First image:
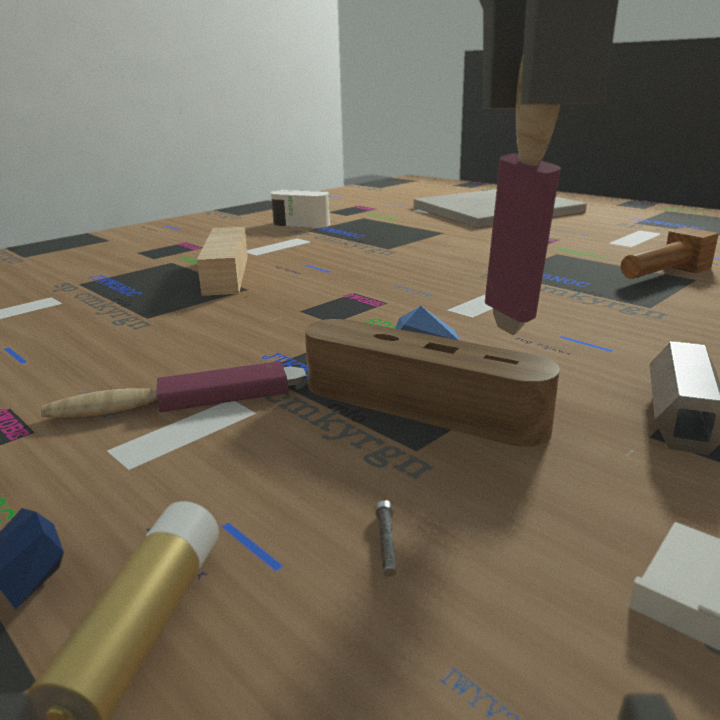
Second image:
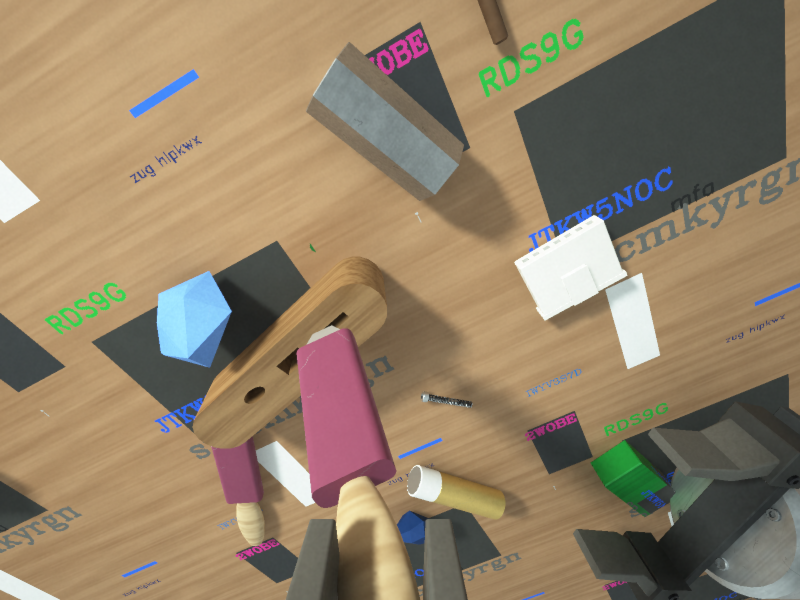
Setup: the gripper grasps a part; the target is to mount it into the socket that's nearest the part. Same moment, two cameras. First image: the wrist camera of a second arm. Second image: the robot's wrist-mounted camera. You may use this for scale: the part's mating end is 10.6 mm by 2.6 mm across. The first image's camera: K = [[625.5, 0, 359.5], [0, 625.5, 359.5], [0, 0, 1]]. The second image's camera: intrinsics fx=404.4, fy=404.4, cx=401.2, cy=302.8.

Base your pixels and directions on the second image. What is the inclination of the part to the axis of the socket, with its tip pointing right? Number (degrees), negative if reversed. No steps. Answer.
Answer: -11.2

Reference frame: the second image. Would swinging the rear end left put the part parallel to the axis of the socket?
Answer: Yes

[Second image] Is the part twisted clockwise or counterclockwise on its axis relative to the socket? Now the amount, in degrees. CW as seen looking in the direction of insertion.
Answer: 22.5° clockwise

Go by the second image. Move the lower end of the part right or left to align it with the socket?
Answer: Right

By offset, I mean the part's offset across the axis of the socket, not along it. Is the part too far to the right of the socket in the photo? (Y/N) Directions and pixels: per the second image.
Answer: N

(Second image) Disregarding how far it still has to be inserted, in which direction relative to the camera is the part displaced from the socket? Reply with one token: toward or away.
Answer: toward

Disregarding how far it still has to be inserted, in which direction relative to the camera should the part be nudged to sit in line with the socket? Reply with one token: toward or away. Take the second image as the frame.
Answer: away

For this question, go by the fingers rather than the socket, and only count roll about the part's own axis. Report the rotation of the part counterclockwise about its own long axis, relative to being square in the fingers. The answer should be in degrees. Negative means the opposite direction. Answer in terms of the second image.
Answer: 19.1

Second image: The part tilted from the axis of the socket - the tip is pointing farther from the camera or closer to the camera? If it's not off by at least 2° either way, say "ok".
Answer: ok

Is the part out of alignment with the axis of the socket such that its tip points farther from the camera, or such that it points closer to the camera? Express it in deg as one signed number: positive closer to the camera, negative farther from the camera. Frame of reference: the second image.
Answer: 1.4
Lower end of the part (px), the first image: (506,330)
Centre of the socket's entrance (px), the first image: (500,359)
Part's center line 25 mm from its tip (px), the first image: (516,258)
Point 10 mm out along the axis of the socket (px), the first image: (503,330)
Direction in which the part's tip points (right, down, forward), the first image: [0.02, 0.81, 0.59]
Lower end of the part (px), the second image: (323,331)
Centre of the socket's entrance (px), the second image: (334,324)
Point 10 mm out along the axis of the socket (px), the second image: (332,342)
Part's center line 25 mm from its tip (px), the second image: (334,387)
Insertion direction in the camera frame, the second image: [-0.09, -0.48, 0.87]
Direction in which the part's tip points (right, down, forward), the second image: [-0.28, -0.51, 0.81]
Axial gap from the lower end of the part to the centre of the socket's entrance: 8 mm
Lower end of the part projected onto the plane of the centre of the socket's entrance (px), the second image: (325,317)
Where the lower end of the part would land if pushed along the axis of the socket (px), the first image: (504,354)

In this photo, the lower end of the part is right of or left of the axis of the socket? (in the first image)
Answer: Right

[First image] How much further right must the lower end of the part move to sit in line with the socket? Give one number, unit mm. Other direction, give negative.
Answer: -1
